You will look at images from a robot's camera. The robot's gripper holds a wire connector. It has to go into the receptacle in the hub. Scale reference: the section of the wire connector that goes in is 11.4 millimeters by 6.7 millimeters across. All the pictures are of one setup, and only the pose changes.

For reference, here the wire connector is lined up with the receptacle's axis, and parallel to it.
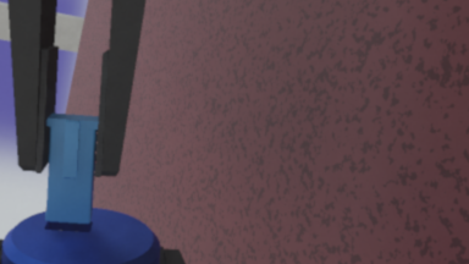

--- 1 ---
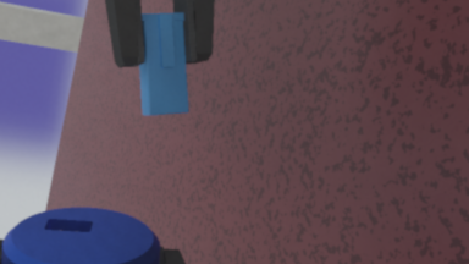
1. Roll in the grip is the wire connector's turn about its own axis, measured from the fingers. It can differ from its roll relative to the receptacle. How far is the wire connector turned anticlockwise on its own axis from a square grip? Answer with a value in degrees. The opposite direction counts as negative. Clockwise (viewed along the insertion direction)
8
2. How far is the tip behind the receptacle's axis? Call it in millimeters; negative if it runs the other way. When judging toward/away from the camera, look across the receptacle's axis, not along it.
5.4
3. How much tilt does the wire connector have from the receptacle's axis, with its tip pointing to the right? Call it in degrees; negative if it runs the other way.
7
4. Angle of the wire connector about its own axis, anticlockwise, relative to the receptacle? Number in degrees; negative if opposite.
18
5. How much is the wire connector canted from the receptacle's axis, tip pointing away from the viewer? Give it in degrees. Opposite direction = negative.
-8
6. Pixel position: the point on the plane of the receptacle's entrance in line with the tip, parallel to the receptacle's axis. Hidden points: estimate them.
[157, 221]

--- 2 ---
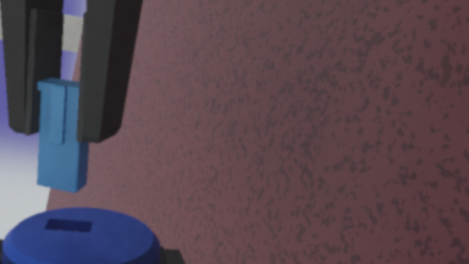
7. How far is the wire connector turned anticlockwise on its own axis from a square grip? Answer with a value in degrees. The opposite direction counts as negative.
-1
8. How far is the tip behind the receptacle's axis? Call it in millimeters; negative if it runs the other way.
-0.9
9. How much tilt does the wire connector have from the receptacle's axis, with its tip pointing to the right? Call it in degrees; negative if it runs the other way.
0
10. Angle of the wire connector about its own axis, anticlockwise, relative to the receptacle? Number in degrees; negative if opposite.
-18
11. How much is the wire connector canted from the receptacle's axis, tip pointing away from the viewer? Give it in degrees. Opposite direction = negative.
4
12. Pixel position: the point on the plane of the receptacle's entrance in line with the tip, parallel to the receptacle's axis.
[59, 226]

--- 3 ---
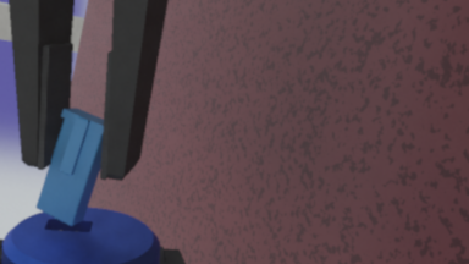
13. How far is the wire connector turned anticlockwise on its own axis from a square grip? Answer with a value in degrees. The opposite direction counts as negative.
-7
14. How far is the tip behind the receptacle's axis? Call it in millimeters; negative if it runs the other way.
-0.8
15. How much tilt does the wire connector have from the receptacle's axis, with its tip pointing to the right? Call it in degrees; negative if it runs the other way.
-14
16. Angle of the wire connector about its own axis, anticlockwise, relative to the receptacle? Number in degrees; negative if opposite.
-22
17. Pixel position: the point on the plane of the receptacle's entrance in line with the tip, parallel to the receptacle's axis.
[58, 226]

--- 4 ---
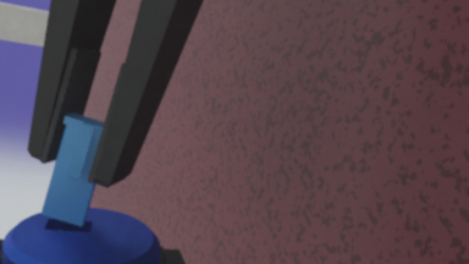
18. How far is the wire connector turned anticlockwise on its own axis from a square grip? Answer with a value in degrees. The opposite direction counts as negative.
16
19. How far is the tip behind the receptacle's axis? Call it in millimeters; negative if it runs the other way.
2.4
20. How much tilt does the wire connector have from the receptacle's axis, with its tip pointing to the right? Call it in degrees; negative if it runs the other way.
-13
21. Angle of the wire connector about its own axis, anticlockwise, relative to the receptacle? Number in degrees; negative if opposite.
-3
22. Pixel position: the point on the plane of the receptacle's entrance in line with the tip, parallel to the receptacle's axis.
[63, 221]

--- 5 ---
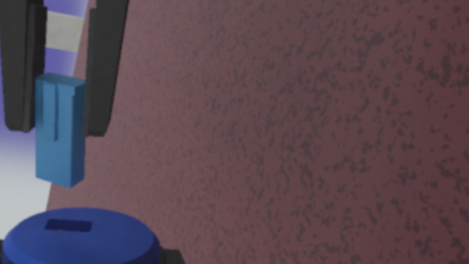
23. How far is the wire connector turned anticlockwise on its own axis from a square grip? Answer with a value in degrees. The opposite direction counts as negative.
-27
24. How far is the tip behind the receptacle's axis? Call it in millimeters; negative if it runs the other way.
0.5
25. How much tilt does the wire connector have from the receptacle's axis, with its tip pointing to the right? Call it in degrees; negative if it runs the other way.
2
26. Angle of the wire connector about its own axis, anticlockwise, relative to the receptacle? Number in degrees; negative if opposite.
-27
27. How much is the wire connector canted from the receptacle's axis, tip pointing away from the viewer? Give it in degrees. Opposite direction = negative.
9
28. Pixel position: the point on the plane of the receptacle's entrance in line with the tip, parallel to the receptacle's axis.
[57, 224]

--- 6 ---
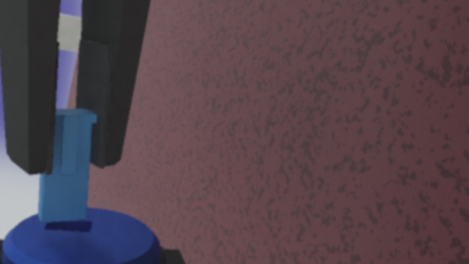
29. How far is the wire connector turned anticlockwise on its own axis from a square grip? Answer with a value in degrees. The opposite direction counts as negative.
-15
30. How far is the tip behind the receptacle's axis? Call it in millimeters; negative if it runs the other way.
-4.4
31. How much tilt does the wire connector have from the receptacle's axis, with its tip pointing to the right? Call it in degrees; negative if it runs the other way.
0
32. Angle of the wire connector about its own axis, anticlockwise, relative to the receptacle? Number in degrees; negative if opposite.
19
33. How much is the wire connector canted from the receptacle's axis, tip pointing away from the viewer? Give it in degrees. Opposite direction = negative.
1
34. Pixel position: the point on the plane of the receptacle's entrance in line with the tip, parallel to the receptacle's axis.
[60, 232]
